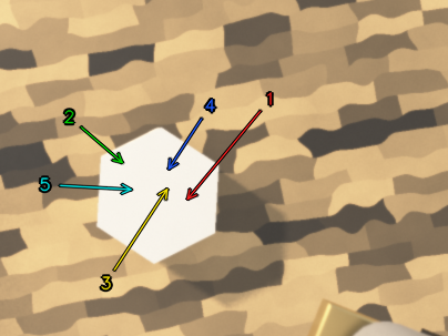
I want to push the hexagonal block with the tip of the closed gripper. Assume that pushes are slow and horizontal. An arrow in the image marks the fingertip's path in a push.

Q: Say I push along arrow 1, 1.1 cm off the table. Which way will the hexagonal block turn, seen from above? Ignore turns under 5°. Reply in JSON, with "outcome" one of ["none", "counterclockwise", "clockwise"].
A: {"outcome": "clockwise"}
